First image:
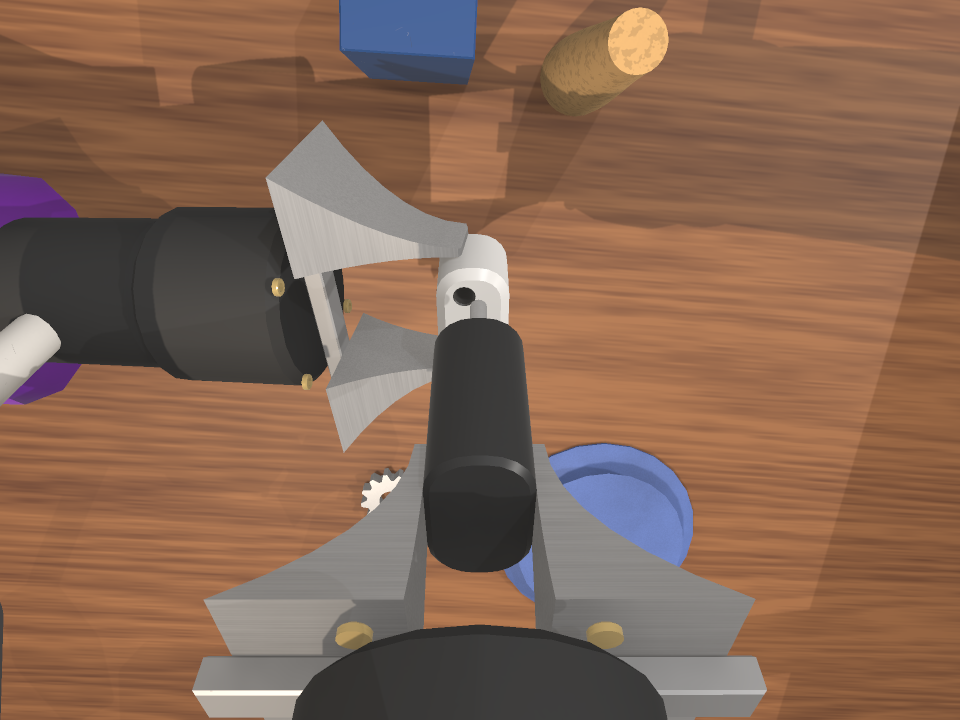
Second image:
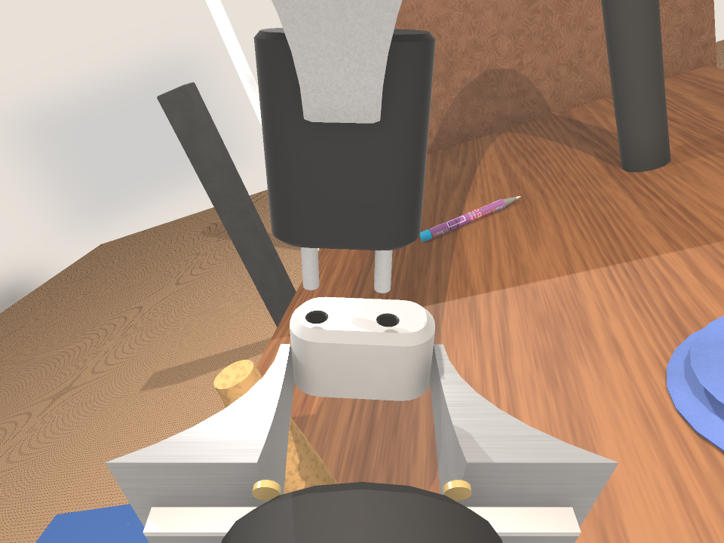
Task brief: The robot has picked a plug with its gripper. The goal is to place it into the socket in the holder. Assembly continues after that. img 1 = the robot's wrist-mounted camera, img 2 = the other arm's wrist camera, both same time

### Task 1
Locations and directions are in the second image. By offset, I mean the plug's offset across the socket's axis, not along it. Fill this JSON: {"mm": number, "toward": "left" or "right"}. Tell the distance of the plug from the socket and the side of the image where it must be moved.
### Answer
{"mm": 1, "toward": "right"}

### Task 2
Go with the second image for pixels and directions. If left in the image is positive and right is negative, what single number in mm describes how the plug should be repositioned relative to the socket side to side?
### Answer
-1 mm

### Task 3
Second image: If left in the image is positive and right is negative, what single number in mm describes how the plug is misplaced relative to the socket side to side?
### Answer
+1 mm

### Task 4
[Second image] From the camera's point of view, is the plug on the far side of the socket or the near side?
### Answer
The far side
